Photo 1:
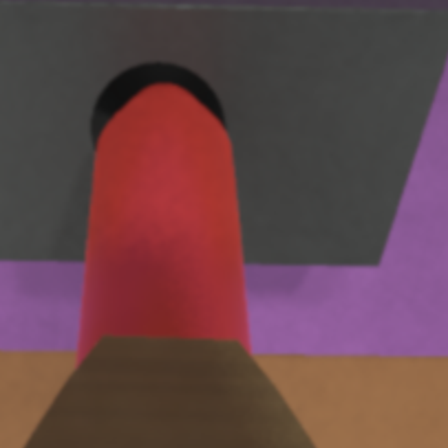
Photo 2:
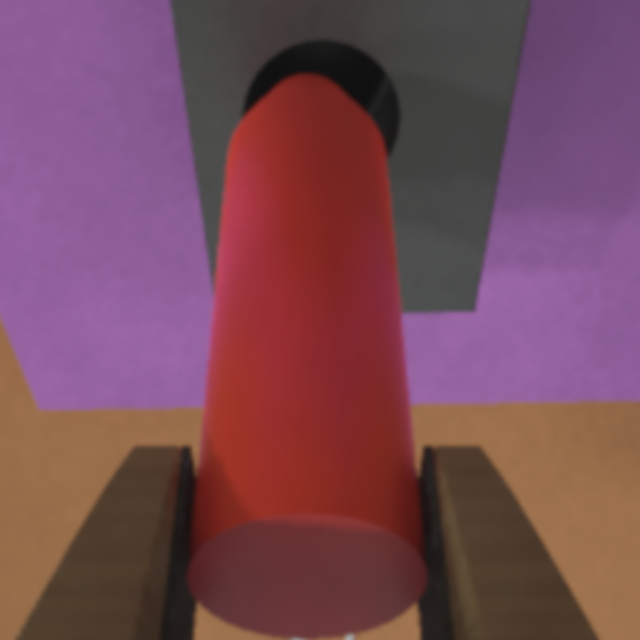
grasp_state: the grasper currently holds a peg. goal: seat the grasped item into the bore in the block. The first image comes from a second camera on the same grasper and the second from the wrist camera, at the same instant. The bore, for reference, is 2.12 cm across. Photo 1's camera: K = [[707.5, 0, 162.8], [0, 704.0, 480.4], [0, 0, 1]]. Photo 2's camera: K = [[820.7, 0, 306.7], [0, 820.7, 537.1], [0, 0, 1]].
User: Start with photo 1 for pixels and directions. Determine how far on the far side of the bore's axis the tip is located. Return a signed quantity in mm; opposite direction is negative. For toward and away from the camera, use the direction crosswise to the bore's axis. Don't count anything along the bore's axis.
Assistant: -1.8
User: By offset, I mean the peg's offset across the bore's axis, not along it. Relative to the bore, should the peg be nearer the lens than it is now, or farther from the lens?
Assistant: Farther
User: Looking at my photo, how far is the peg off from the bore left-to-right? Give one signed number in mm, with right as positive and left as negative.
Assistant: +0.9 mm
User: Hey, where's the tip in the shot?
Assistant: [163, 122]
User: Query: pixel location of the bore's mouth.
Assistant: [158, 132]
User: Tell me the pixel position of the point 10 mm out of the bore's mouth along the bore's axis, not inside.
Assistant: [157, 169]
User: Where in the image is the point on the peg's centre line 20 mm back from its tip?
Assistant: [164, 198]
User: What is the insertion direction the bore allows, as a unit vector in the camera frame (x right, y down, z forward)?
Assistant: [0.00, -0.82, 0.57]
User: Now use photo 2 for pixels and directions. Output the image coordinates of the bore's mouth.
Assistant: [321, 123]
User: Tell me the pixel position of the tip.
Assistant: [307, 118]
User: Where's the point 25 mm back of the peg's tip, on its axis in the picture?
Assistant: [307, 233]
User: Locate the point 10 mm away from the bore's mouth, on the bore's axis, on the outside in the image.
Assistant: [321, 166]
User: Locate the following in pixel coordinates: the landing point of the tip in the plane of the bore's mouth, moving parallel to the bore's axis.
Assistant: [307, 117]
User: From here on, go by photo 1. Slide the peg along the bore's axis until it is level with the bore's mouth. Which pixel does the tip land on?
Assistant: [163, 121]
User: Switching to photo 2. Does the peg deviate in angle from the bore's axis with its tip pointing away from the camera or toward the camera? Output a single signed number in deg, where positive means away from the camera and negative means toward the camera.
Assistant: 0
